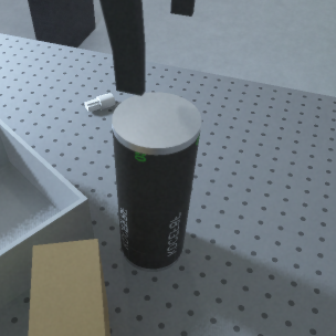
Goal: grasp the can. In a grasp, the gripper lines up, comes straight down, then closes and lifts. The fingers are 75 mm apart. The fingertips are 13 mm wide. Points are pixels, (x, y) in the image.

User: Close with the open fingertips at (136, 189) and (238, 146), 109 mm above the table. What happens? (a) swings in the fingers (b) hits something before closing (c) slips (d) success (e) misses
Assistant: c
